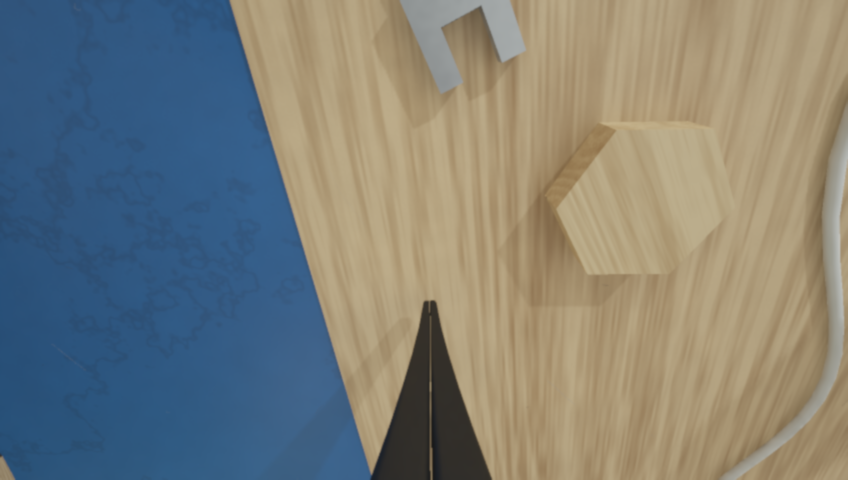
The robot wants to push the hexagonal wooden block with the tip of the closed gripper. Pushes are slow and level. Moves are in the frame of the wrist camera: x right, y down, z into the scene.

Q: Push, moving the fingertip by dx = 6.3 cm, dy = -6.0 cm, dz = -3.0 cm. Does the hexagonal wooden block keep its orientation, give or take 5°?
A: No

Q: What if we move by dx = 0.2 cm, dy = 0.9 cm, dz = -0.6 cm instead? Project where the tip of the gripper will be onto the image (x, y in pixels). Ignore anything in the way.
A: (435, 329)
